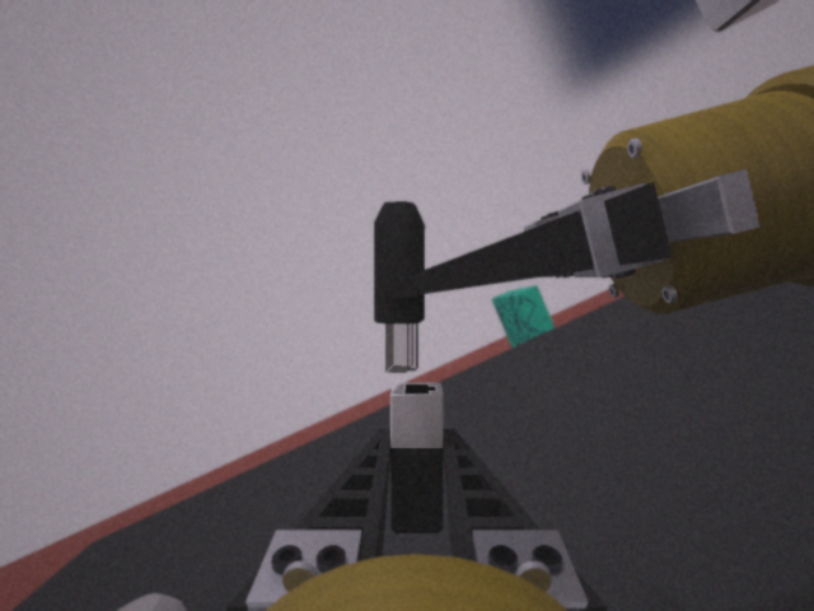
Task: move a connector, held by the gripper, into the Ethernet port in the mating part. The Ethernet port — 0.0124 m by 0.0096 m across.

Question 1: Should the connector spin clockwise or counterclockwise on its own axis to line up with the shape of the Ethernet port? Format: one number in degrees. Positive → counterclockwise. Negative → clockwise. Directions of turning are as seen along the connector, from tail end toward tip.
9.2
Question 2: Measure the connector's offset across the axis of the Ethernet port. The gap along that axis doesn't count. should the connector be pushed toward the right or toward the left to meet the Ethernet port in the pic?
toward the right
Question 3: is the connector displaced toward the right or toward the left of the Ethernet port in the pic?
toward the left
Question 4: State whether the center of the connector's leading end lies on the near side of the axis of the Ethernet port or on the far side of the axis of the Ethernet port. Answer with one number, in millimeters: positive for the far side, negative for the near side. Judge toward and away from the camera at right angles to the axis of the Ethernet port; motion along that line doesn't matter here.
-1.6
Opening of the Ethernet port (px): (416, 388)
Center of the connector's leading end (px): (399, 369)
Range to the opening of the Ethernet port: 14.4 cm
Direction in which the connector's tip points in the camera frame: [0.00, 1.00, 0.05]
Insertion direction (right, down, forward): [0.00, 1.00, 0.04]
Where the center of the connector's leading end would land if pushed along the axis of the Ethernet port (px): (399, 390)
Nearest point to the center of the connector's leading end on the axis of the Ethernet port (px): (416, 368)
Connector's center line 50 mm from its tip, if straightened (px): (399, 208)
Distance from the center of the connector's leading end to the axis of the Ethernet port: 5.7 mm
